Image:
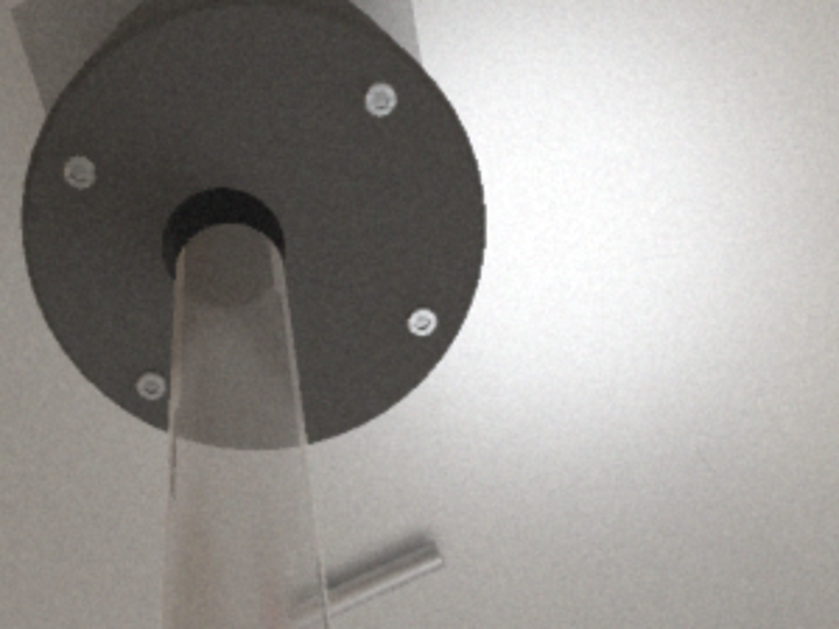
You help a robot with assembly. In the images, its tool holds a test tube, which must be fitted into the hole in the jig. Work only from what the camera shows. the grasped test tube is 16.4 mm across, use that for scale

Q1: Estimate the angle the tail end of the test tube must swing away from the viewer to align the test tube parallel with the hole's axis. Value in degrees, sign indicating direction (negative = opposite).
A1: -8
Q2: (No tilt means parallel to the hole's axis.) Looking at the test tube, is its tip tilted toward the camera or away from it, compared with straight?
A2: toward
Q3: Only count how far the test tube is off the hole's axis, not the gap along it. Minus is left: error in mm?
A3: 1 mm
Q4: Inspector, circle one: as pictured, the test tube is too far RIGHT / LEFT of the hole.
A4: Right
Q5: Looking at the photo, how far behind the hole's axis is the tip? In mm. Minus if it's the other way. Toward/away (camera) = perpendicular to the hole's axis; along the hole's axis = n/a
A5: 0
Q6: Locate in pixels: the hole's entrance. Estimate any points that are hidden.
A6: (224, 249)
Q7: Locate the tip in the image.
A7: (230, 270)
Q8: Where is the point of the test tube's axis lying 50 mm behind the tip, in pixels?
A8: (238, 466)
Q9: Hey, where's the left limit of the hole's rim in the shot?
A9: (161, 247)
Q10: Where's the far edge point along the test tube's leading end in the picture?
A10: (229, 312)
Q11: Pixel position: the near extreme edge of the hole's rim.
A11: (224, 187)
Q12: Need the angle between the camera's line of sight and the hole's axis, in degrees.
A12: 17°
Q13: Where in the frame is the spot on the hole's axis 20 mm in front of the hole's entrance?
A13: (223, 290)
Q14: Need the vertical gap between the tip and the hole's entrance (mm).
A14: 10 mm
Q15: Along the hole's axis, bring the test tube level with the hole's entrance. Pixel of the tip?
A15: (230, 251)
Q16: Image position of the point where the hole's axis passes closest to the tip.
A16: (223, 268)
